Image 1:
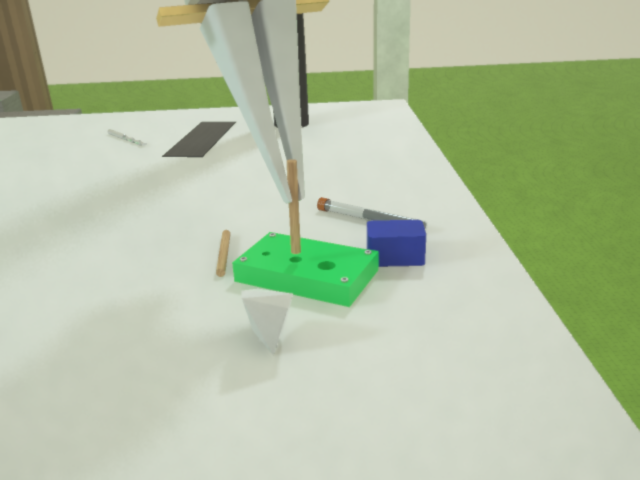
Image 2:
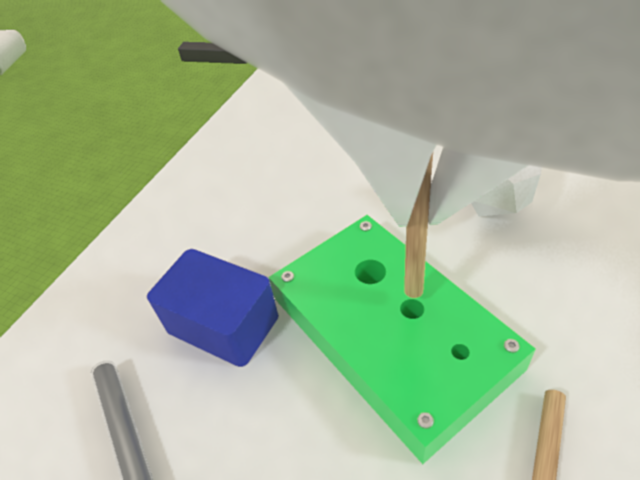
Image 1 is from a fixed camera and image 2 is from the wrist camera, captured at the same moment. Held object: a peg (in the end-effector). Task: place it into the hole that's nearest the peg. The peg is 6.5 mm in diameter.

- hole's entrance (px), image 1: (295, 259)
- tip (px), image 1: (296, 251)
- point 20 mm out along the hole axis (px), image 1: (294, 232)
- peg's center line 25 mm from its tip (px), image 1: (294, 216)
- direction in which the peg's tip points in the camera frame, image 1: [0.03, 0.90, 0.45]
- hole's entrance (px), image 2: (412, 308)
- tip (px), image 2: (413, 290)
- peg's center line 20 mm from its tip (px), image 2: (415, 252)
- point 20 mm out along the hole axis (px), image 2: (414, 274)
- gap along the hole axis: 7.2 mm
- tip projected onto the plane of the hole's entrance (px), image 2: (412, 302)
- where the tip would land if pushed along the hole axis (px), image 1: (296, 261)
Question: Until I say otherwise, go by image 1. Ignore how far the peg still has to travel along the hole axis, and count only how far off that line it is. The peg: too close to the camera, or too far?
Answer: Too close
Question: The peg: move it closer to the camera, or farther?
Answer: Farther
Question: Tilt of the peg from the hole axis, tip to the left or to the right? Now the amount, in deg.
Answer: 1° left
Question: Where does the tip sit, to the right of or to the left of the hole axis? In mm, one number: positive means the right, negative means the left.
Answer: 0.6
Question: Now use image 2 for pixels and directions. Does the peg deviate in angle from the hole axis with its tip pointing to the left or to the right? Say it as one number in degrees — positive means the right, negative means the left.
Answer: 0
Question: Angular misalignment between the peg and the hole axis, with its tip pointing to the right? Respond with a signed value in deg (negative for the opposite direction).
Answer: 0
